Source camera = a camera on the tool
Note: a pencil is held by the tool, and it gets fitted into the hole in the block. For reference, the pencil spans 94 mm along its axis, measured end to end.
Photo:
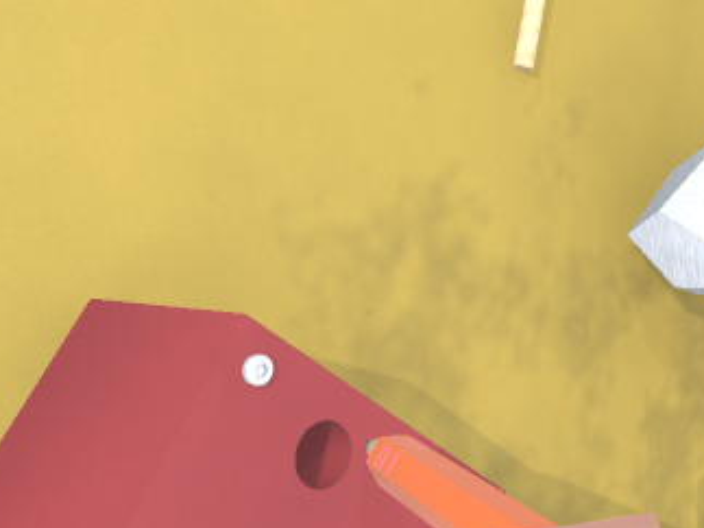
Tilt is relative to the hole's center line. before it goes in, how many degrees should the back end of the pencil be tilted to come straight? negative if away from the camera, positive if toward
-20°
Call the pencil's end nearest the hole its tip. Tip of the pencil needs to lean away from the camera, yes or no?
No
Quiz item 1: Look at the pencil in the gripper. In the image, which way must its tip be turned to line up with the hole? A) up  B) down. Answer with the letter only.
B
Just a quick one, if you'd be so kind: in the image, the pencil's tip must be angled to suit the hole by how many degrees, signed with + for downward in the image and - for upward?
+8°
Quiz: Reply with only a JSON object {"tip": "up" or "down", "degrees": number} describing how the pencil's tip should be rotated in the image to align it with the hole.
{"tip": "down", "degrees": 8}
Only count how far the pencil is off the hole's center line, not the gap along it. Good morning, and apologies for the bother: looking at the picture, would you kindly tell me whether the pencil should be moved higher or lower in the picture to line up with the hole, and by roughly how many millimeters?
Lower, by 2.8 mm
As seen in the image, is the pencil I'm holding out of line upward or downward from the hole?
upward
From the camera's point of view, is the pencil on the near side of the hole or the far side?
The far side.
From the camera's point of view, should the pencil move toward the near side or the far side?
Toward the near side.
